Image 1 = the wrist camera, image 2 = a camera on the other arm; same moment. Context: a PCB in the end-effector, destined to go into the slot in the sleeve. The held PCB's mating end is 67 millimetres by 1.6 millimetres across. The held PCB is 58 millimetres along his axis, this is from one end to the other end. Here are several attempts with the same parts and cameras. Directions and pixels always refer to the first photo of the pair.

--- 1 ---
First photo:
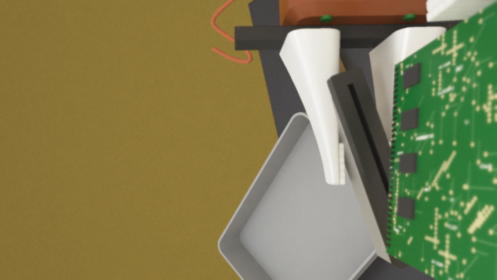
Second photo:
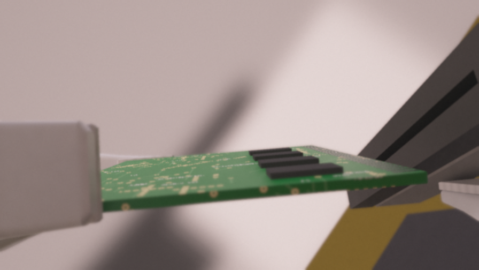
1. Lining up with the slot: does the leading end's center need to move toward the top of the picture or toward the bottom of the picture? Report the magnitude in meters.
0.0031 m down

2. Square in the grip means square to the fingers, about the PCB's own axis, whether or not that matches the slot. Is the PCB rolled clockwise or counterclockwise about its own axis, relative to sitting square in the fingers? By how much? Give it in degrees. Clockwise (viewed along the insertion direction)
8° clockwise

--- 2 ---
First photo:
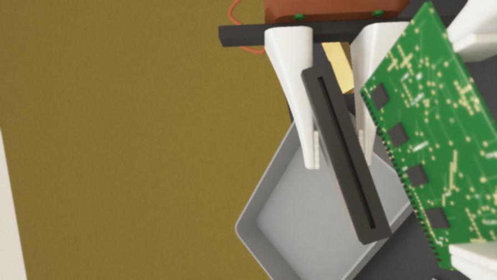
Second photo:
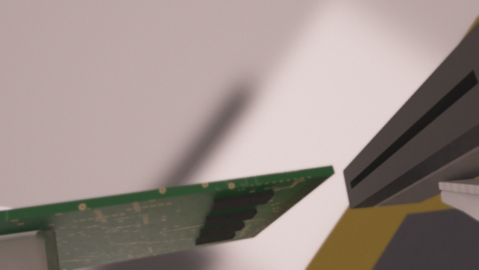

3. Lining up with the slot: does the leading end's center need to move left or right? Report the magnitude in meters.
0.0134 m left

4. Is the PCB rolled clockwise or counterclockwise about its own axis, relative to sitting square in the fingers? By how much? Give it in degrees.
16° counterclockwise

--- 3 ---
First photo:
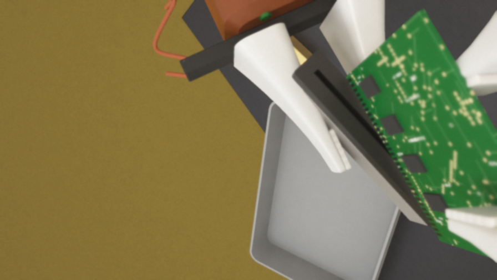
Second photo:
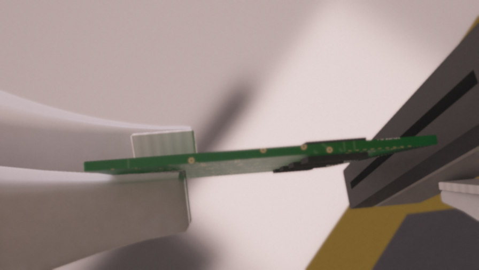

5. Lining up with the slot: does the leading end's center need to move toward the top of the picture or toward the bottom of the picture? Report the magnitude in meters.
0.0073 m up

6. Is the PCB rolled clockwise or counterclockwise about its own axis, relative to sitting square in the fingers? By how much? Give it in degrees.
25° counterclockwise

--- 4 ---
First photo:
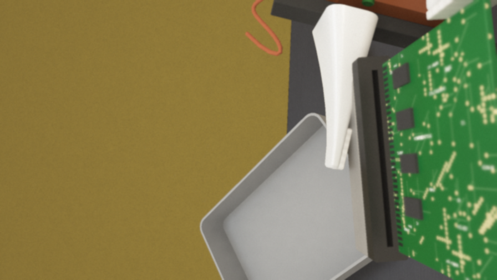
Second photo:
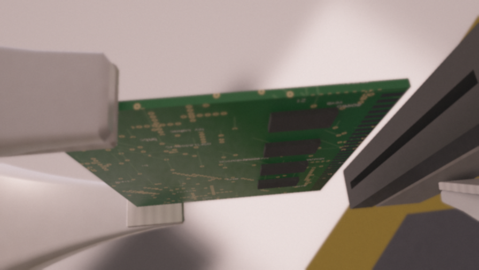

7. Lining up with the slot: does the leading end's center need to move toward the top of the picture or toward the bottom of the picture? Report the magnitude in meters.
0.0000 m

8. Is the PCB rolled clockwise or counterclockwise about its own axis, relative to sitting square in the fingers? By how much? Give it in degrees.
0°

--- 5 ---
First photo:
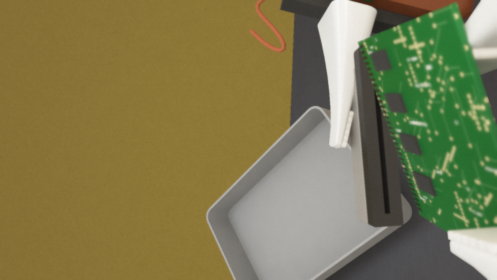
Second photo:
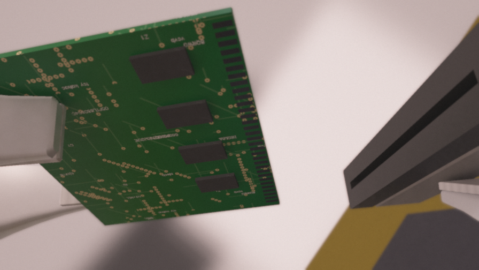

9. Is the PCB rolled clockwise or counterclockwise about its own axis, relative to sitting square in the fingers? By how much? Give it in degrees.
19° counterclockwise

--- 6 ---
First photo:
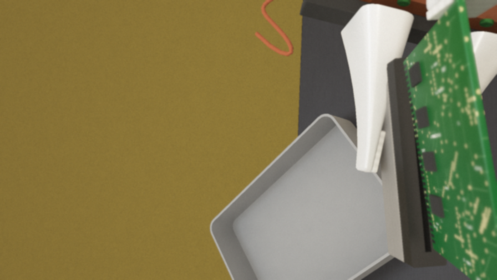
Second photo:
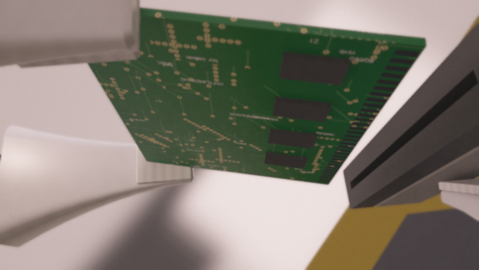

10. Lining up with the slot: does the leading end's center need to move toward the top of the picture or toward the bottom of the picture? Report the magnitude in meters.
0.0024 m down

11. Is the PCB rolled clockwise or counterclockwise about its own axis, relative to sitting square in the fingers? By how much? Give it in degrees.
4° counterclockwise
